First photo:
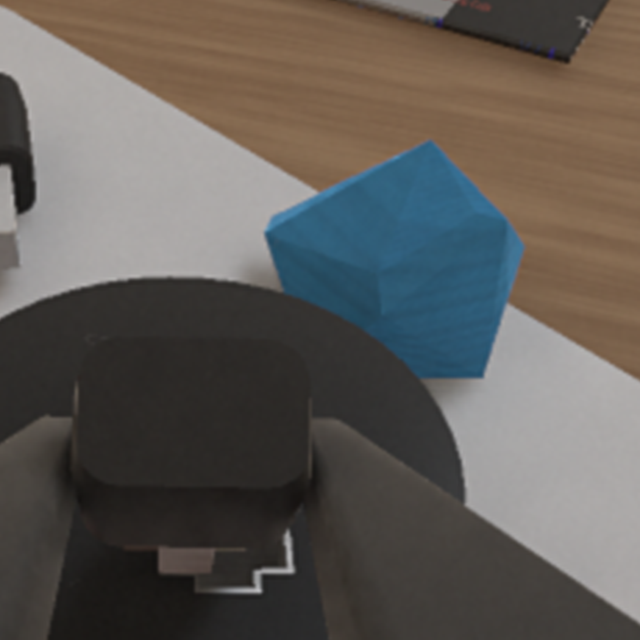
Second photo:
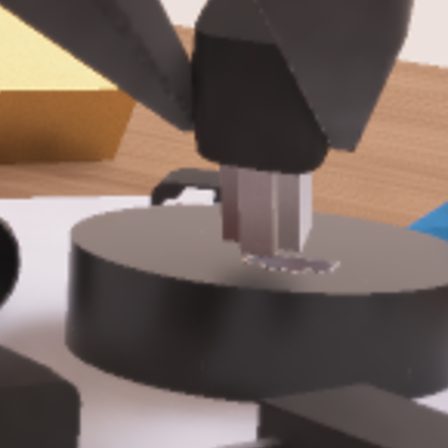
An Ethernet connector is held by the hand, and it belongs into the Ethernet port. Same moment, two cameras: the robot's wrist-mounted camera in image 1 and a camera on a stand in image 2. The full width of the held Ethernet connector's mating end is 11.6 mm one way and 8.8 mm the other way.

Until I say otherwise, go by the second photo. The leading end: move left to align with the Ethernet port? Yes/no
no
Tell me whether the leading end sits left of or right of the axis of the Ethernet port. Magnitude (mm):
3.8 mm left
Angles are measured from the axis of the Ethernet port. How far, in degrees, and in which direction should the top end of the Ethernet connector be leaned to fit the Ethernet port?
5° to the right
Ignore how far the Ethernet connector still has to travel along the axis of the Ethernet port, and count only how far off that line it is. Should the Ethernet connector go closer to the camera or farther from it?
Closer
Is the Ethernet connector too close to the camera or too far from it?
Too far
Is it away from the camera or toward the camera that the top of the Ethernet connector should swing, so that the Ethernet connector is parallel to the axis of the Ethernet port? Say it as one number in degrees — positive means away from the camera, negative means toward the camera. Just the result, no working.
26
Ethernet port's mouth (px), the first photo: (225,542)
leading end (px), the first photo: (185,517)
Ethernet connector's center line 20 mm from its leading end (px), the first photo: (189,464)
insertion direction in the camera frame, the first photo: [-0.02, 0.69, 0.72]
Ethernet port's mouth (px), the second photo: (291,262)
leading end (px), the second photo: (267,233)
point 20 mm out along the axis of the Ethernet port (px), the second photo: (304,121)
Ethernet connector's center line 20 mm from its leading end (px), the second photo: (264,114)
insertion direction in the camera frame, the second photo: [-0.07, 0.92, 0.38]
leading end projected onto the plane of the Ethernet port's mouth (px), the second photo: (265,258)
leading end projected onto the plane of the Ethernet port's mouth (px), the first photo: (185,540)
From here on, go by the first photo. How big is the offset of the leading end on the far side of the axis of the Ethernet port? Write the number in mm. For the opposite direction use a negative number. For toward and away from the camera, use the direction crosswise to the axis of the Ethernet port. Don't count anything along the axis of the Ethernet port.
0.1
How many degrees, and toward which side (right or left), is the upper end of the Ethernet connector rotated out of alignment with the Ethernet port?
2° to the right
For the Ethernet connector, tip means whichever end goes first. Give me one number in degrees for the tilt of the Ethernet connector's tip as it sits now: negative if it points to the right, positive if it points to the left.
+2°
